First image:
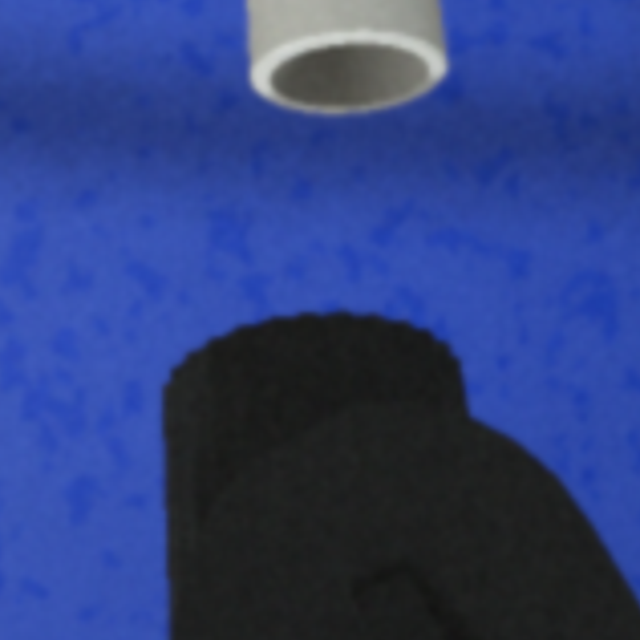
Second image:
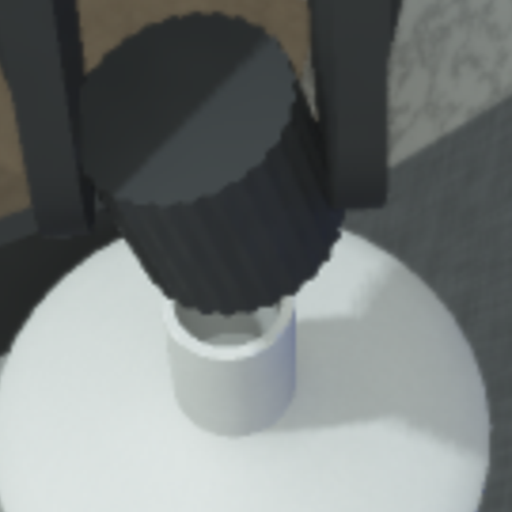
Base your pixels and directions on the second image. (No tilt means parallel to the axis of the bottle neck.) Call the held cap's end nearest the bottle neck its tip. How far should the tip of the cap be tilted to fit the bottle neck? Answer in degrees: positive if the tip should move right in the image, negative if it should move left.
-14°

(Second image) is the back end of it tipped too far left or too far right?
left

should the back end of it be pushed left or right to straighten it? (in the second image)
right

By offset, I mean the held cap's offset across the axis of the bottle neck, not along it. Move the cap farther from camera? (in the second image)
Yes

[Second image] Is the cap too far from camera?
No

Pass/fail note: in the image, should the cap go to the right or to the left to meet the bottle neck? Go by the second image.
To the left

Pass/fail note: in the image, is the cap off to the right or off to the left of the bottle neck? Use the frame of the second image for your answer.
Off to the right

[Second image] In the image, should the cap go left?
Yes
